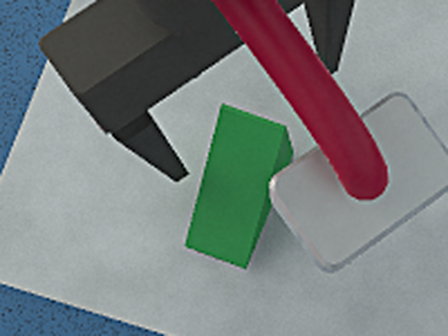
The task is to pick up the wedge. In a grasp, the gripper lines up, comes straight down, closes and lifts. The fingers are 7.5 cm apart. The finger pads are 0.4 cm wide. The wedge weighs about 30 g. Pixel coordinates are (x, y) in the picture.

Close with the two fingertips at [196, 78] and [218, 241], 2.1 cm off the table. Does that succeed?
No
